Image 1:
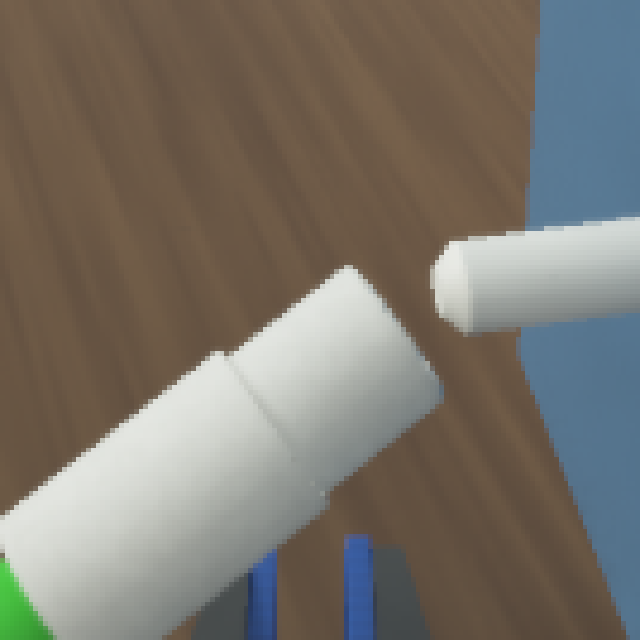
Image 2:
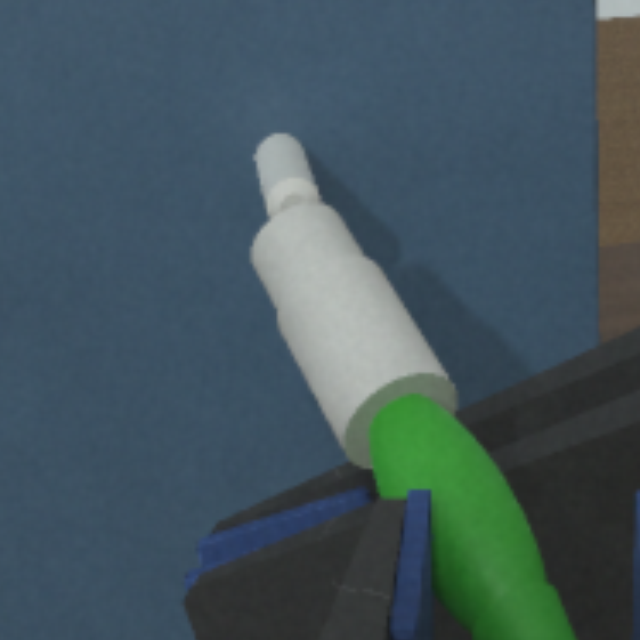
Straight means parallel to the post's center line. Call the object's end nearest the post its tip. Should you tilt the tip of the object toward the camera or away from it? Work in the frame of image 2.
away
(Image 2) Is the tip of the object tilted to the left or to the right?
The tip is tilted to the left.
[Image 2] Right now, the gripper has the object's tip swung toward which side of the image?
Left
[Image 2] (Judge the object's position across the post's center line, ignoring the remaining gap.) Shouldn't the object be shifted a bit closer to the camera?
Yes
